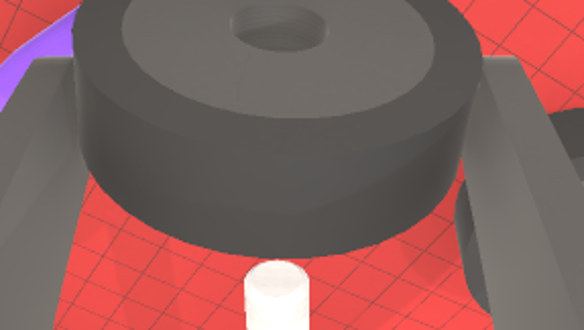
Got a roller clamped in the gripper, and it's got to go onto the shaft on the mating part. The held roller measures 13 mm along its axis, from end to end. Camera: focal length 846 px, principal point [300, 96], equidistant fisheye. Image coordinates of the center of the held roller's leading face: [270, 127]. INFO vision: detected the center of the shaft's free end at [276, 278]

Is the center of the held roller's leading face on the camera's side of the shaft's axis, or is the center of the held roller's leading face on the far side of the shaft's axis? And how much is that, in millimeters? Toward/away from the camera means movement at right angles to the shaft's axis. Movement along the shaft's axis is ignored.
camera's side, 0.4 mm
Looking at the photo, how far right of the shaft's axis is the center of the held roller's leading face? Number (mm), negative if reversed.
-0.3
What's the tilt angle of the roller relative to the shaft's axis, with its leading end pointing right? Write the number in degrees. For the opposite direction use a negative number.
-5
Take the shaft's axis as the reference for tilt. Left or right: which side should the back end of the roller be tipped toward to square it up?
Left
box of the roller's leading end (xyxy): [79, 31, 458, 265]
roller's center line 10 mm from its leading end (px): [277, 51]
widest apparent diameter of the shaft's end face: 51 px
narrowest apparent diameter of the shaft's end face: 37 px
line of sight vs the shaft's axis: 43 degrees
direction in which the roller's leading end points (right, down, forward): [-0.09, 0.82, 0.56]
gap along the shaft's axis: 24.9 mm
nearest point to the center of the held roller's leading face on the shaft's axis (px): [272, 125]
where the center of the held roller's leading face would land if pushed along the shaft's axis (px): [274, 280]
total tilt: 5 degrees
